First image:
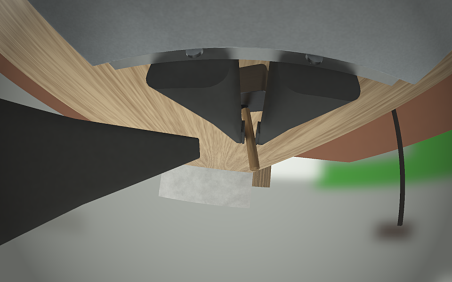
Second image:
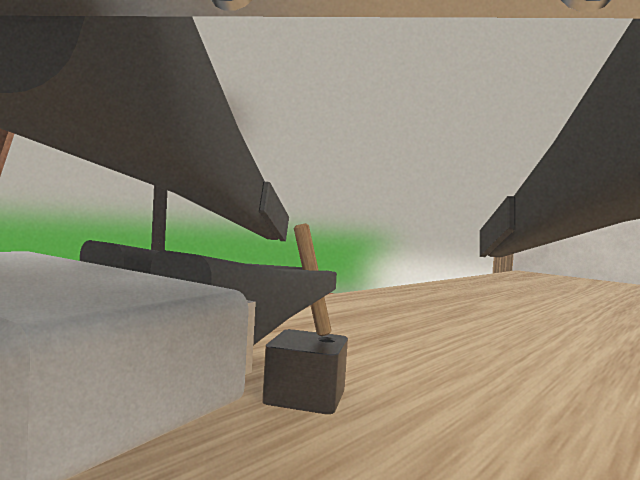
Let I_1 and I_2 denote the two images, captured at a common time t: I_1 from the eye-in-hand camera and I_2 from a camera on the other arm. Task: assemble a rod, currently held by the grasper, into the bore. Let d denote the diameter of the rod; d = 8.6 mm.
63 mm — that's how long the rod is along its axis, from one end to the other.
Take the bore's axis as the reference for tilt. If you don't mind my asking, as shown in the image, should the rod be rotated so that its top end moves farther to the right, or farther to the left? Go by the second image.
Its top end should move 16° farther to the right.

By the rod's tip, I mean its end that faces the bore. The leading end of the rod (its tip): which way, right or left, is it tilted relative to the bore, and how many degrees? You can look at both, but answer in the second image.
Right, 16°

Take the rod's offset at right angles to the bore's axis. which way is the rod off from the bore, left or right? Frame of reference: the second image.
left

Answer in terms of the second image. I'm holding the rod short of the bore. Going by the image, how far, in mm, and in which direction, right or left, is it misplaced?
1.5 mm, left

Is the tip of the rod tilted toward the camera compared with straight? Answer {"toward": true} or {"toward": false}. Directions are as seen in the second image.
{"toward": false}
